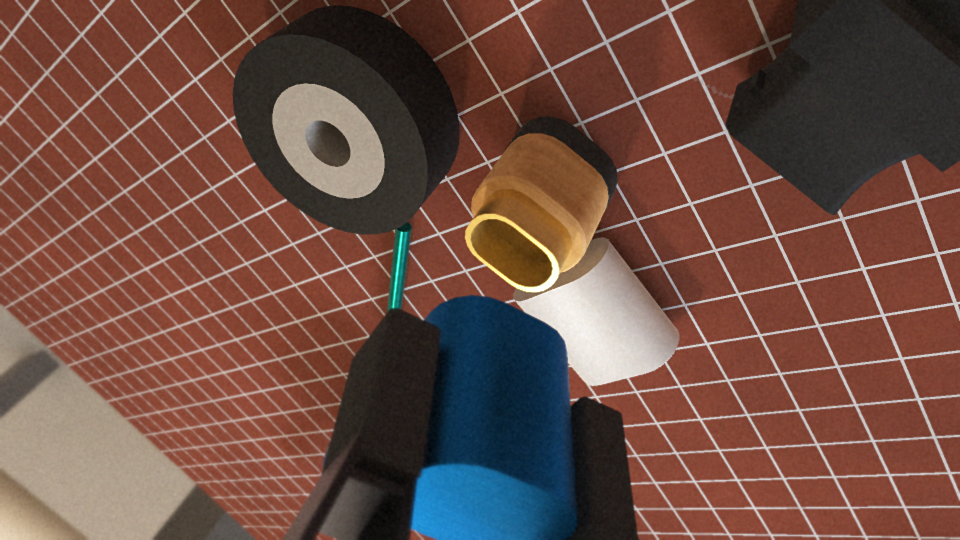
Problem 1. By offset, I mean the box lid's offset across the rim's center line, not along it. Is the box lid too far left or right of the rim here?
right

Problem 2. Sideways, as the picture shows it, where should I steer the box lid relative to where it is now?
Further left

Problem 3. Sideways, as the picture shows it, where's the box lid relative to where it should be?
Too far right

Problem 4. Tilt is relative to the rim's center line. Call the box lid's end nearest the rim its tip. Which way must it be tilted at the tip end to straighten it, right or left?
right

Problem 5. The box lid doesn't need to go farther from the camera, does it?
No, it doesn't.

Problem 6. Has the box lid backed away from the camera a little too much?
Yes

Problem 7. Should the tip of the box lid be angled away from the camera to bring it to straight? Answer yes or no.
no

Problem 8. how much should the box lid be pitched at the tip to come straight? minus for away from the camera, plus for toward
+8°
